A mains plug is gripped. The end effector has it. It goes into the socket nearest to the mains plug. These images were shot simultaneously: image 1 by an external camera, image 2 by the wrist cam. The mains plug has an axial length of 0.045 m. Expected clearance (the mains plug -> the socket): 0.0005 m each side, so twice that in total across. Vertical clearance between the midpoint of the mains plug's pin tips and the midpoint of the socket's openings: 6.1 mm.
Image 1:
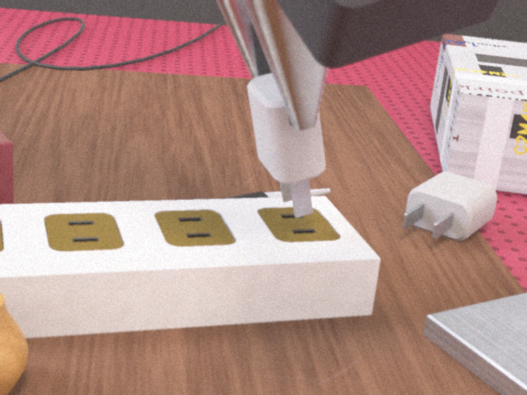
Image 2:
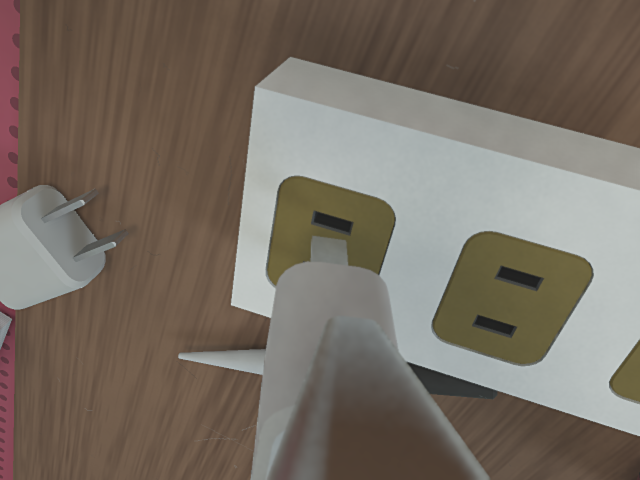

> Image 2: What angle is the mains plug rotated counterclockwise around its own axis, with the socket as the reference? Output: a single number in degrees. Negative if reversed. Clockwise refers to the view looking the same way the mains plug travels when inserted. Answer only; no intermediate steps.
1

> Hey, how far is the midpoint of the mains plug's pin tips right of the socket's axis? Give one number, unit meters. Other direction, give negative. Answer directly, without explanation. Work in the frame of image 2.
0.0008

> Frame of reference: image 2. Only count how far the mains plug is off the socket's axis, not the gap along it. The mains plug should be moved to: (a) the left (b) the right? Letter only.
a

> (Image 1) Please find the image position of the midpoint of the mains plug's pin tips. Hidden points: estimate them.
(297, 207)

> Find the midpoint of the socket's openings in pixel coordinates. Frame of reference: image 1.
(298, 223)

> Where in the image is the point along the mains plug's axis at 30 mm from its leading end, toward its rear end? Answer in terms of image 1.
(286, 127)

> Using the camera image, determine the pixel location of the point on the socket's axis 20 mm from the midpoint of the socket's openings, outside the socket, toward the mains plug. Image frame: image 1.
(304, 169)

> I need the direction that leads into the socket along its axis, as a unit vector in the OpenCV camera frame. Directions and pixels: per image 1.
[-0.09, 0.92, 0.38]

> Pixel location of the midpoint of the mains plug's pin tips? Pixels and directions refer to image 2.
(322, 267)

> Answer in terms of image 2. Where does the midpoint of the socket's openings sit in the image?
(326, 248)

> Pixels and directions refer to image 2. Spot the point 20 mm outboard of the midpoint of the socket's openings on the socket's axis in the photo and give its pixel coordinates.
(297, 312)

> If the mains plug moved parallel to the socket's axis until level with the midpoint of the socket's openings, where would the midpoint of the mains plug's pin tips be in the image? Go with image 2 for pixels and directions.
(330, 249)

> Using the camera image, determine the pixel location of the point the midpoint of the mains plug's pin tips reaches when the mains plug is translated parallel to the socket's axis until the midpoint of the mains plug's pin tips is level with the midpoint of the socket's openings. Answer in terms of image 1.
(295, 223)

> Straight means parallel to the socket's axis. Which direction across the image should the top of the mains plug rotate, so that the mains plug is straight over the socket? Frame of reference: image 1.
Right
